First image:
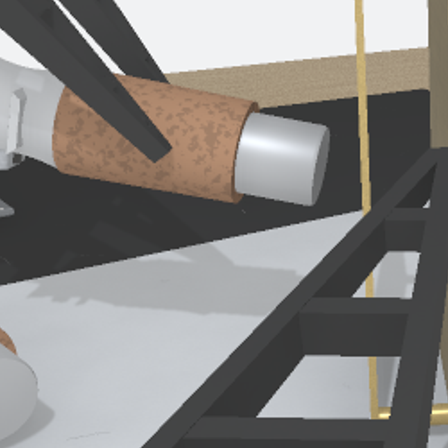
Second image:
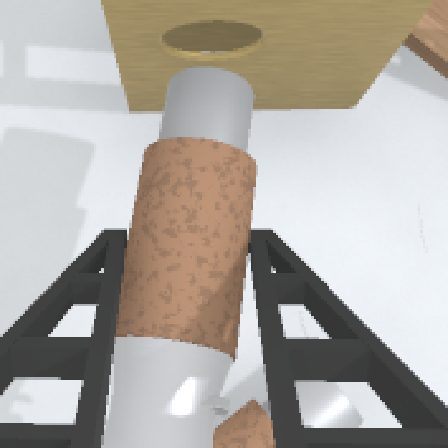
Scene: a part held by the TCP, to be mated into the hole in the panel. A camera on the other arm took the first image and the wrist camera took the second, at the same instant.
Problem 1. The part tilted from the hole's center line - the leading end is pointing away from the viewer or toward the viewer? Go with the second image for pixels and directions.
Away
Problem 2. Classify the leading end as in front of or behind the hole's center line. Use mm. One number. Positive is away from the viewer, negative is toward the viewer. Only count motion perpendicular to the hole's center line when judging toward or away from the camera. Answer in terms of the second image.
4
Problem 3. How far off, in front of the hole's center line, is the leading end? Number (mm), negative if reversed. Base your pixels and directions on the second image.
-4
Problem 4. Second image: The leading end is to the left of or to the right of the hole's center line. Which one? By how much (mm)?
0 mm
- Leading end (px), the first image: (320, 166)
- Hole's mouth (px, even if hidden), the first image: (360, 151)
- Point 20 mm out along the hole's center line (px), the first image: (282, 154)
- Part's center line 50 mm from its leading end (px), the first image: (131, 130)
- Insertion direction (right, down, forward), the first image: [0.99, -0.04, 0.09]
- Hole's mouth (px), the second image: (211, 41)
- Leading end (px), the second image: (211, 88)
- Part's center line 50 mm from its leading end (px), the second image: (181, 285)
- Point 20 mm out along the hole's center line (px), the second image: (213, 122)
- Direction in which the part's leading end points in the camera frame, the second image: [0.16, -0.94, 0.31]
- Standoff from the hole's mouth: 10 mm
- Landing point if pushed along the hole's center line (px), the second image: (210, 47)
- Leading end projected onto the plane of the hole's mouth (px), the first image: (361, 164)
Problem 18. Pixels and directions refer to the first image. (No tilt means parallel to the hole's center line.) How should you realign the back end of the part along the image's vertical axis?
Tilt it down
